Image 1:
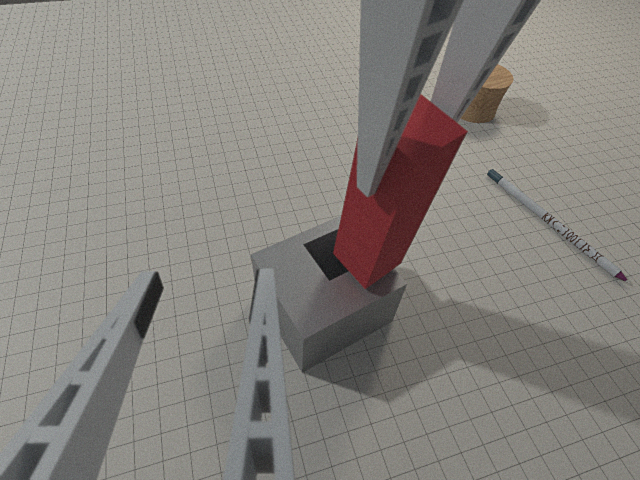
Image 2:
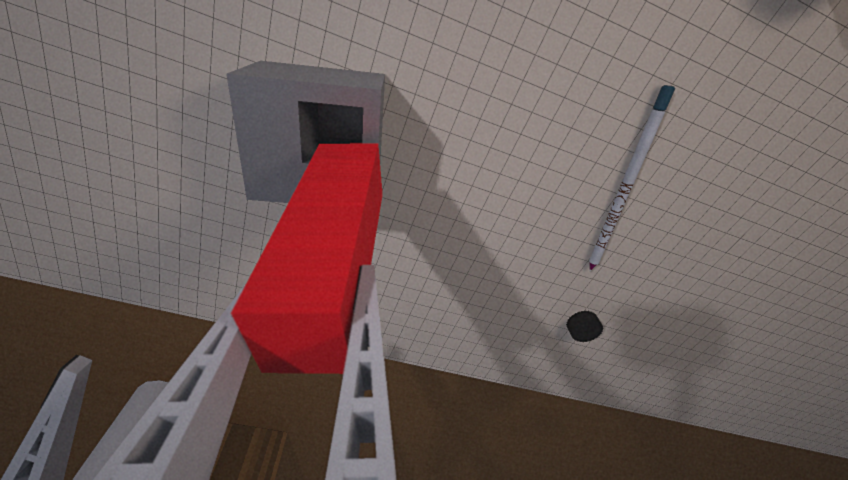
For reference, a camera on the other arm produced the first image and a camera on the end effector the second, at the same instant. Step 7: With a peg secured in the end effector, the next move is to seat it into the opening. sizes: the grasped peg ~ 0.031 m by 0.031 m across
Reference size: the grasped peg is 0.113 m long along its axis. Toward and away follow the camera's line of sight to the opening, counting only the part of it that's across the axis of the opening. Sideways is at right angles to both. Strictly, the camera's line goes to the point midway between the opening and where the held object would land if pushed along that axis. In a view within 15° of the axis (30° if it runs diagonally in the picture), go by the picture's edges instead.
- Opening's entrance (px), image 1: (337, 252)
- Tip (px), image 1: (367, 258)
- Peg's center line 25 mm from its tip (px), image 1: (374, 237)
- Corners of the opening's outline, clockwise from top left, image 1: (302, 244), (344, 226), (372, 259), (329, 281)
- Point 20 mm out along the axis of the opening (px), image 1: (339, 232)
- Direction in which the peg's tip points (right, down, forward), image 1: [-0.08, 0.53, 0.85]
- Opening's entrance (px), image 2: (331, 136)
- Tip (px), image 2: (352, 170)
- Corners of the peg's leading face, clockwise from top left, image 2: (319, 144), (378, 143), (382, 194), (329, 194)
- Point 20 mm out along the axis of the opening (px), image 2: (324, 148)
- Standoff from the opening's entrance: 4.7 mm
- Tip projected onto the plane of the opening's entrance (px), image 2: (353, 167)
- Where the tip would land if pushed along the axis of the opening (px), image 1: (366, 262)
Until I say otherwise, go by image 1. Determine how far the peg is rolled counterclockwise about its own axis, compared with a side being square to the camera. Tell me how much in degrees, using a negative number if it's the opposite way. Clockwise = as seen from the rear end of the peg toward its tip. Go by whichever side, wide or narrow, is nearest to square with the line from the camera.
-32
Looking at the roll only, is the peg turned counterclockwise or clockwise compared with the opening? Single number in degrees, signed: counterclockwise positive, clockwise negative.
+7
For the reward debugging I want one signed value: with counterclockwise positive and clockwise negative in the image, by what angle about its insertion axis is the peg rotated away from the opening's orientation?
7°
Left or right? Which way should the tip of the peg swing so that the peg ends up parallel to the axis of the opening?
Right
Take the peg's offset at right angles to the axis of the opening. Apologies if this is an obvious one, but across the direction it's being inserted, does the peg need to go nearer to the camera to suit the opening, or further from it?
further
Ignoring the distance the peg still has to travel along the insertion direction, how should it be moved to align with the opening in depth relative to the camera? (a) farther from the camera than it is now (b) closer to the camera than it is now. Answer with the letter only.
a
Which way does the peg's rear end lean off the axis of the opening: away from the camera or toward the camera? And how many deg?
Toward, 6°
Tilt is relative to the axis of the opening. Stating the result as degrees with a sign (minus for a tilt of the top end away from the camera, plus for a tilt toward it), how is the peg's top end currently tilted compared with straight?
+6°
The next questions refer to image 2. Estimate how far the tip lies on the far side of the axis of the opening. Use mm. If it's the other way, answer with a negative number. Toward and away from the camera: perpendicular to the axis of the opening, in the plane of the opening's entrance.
+11.0
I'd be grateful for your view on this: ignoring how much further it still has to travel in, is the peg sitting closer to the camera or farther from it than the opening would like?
farther
